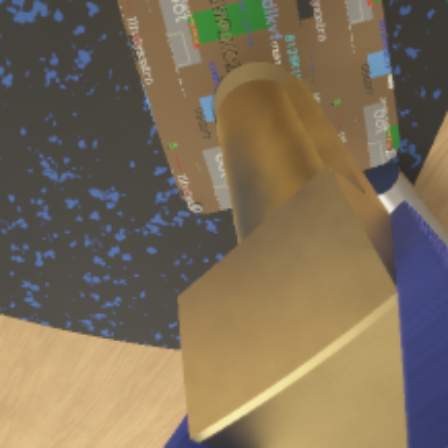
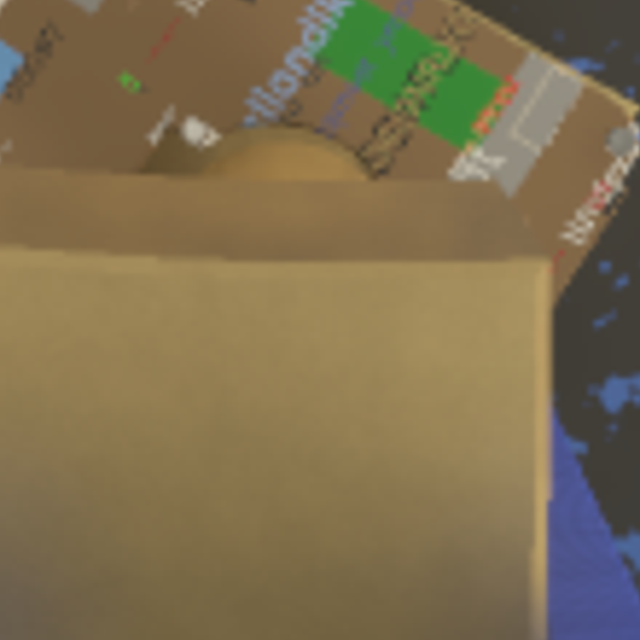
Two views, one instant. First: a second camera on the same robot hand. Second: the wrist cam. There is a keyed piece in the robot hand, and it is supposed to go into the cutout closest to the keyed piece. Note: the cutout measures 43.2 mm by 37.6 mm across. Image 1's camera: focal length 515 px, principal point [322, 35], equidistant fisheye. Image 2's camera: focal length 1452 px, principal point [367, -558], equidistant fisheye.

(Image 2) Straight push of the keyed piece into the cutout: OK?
Not yet. Turn the keyed piece 32.2 degrees clockwise, as seen from its back end. Move the keyed piece 1.8 mm left. Then guide it straight in.
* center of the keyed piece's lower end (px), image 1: [259, 118]
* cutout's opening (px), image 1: [258, 104]
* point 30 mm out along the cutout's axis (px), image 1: [270, 137]
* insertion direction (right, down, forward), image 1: [-0.26, -0.28, 0.92]
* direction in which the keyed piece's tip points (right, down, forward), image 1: [-0.26, -0.28, 0.92]
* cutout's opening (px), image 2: [275, 237]
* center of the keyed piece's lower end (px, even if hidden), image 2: [282, 248]
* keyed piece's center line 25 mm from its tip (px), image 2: [272, 280]
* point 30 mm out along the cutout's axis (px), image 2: [262, 272]
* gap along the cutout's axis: 10.9 mm
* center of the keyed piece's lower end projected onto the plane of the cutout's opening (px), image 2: [286, 236]
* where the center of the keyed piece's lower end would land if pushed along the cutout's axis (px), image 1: [255, 107]
